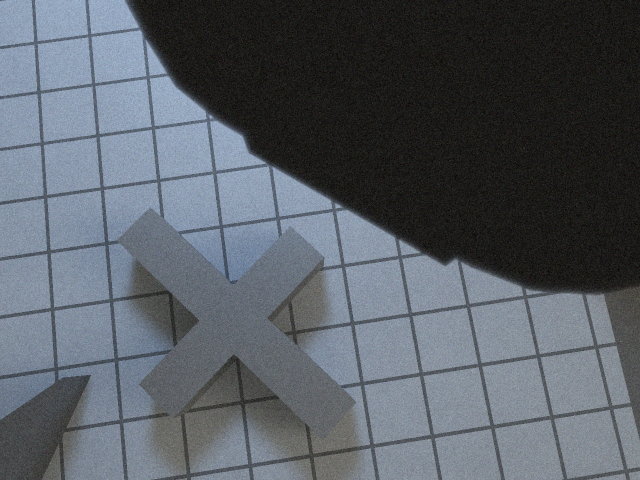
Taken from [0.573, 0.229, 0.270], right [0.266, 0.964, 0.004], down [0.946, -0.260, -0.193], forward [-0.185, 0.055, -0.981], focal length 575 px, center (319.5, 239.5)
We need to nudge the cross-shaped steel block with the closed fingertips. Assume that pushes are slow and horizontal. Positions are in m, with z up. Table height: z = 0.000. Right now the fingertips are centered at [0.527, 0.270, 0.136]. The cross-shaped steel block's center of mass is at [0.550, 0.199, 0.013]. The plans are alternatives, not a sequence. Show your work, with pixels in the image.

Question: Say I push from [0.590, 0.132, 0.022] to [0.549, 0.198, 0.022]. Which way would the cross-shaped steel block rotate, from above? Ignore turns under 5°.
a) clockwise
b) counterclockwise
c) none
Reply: Center of mass: [237, 320]
Path: [98, 460] to [232, 318]
Looking along the push, its line passes 0.001 m left of the center of mass.
That leaves almost no lever to turn it.
Answer: c

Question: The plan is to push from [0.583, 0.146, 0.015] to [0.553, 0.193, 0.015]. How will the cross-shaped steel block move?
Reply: Center of mass: [237, 320]
Path: [134, 429] to [226, 331]
The line of the push goes through the center of mass.
That leaves almost no lever to turn it.
Answer: It slides along with almost no turn.

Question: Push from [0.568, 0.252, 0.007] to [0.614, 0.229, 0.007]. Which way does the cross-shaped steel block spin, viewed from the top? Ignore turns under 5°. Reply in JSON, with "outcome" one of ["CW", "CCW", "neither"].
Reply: Center of mass: [237, 320]
Path: [363, 329] to [341, 445]
Looking along the push, its line passes 0.056 m left of the center of mass.
Pushing on the left turns it clockwise.
Answer: {"outcome": "CW"}
